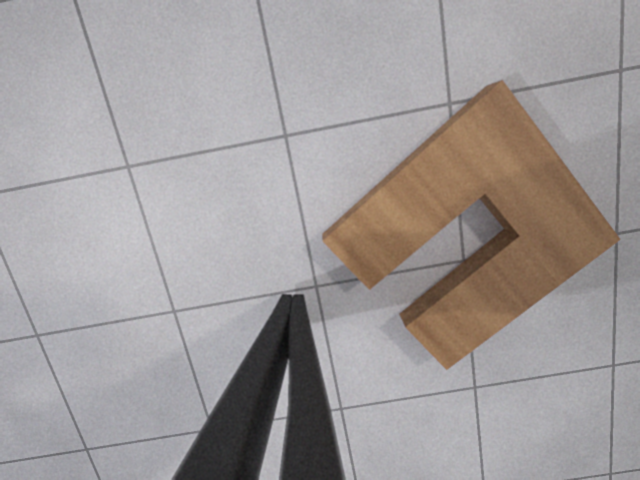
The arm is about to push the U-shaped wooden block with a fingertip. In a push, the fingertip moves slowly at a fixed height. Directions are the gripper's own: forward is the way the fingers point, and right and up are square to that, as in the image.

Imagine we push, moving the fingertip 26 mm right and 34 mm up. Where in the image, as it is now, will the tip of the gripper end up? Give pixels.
(361, 229)

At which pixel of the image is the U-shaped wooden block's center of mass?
(472, 230)

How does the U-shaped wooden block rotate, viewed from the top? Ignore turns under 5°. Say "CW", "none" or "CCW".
CW
